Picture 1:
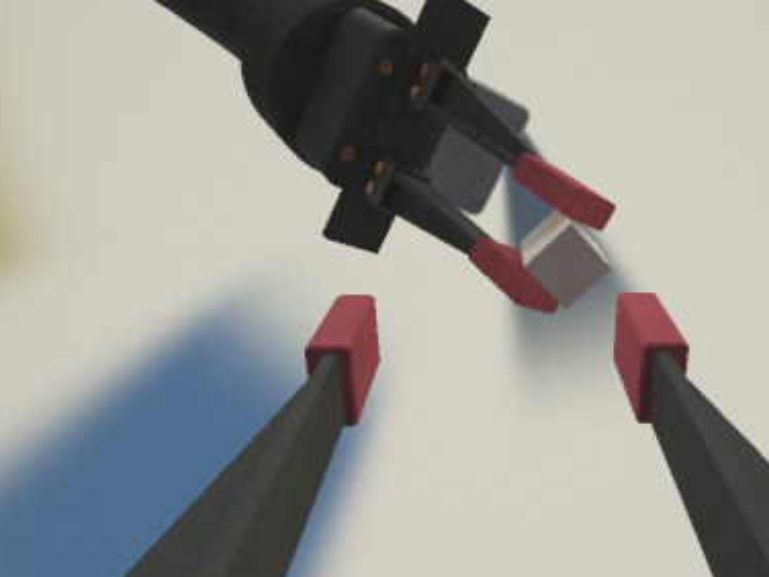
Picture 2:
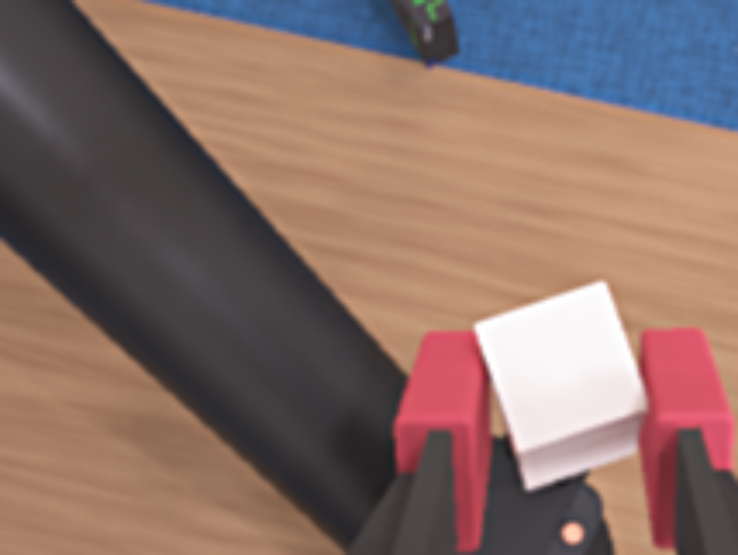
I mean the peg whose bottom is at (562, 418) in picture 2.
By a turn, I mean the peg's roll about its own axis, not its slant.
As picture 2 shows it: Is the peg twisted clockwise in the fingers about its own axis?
No

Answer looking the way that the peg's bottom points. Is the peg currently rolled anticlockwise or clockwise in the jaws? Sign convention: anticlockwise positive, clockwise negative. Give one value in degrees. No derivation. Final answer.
19

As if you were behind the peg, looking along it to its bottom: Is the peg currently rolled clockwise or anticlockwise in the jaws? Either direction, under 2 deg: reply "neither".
Anticlockwise

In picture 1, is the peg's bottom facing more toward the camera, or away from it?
Toward
